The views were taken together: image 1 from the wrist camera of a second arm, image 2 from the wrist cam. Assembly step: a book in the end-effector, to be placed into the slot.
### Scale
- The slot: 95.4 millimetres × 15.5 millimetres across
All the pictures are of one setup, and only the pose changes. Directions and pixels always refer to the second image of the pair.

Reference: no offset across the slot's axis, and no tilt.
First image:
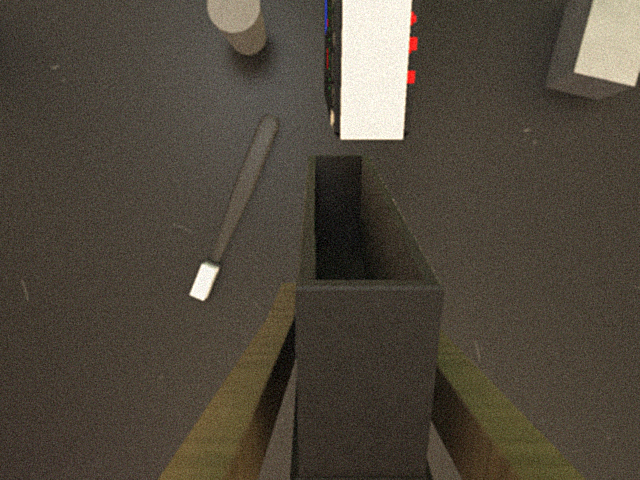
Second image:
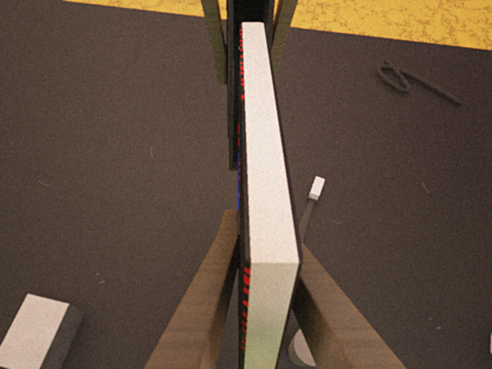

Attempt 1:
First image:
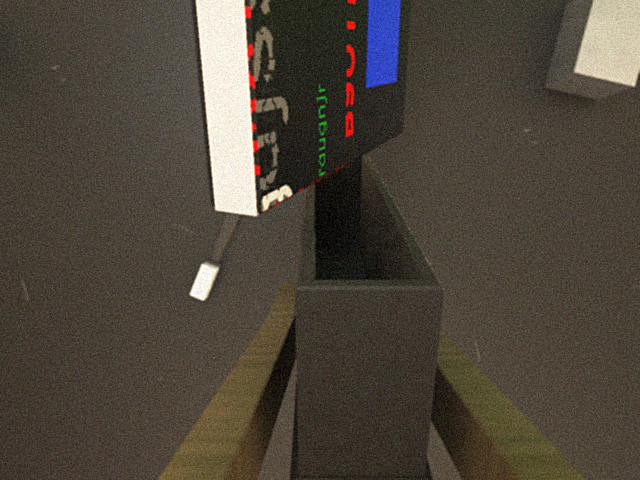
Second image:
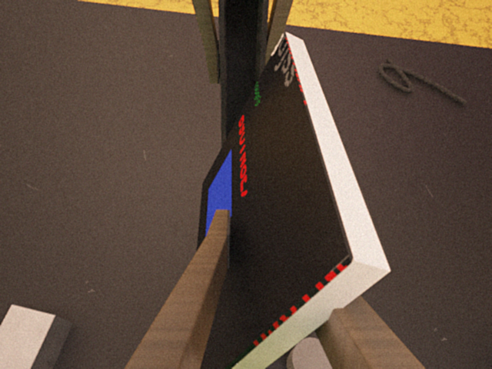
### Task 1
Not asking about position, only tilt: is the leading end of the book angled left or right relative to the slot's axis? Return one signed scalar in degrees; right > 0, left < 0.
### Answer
-1

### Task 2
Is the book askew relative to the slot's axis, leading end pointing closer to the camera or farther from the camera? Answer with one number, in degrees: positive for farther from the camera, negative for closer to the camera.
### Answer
+1

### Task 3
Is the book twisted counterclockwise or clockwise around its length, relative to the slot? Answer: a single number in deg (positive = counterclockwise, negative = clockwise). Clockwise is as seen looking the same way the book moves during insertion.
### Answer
-24

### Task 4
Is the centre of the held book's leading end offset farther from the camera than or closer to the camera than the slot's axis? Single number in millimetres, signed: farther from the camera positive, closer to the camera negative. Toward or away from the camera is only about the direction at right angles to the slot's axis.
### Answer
+8.9
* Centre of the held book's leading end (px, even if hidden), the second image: [246, 122]
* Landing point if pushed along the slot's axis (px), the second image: [245, 115]
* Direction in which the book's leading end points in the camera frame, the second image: [-0.03, -0.68, 0.73]

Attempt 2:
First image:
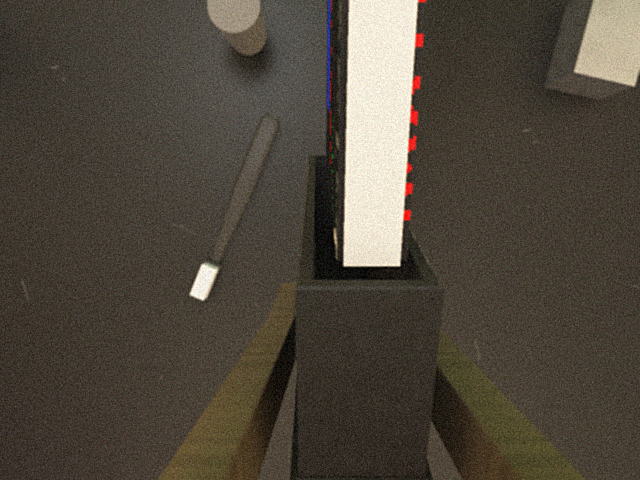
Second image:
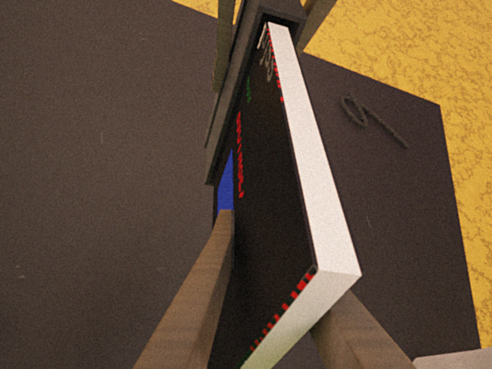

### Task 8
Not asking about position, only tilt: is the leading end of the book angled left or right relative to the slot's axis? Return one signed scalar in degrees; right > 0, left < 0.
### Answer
0

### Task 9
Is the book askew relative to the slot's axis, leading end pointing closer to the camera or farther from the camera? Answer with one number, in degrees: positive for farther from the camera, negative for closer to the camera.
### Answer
0

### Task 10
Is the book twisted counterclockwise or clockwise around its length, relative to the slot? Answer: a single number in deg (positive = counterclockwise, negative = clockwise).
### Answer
0

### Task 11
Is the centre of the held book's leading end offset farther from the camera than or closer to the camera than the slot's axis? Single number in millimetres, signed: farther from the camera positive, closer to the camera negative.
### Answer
-0.2
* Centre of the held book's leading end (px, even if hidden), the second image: [245, 117]
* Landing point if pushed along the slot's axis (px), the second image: [245, 116]
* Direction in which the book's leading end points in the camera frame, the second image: [-0.03, -0.71, 0.71]

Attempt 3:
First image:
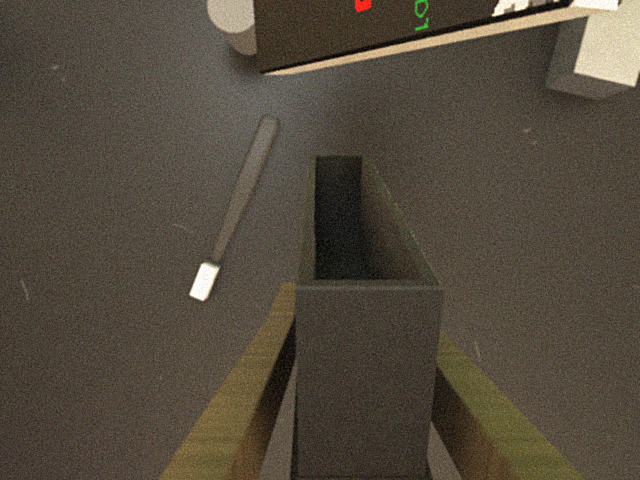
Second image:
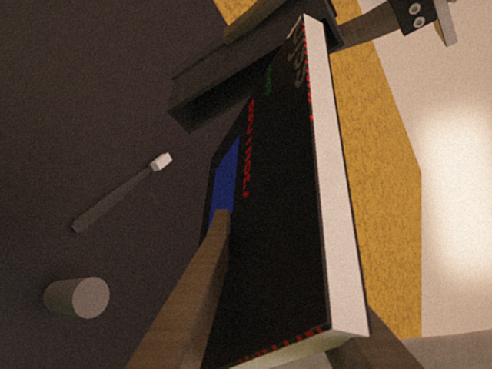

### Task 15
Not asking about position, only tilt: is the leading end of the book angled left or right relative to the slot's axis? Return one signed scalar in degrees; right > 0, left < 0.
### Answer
+2

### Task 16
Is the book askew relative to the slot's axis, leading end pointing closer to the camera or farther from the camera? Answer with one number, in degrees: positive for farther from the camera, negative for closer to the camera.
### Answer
-5

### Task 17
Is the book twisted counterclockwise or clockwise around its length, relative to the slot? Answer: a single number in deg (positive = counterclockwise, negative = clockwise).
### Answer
+30

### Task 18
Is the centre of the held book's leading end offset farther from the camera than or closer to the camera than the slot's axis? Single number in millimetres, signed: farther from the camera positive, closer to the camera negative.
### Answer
-6.8
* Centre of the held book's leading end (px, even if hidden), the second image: [257, 103]
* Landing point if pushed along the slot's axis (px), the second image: [256, 69]
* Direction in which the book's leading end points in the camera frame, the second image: [0.05, -0.79, 0.61]
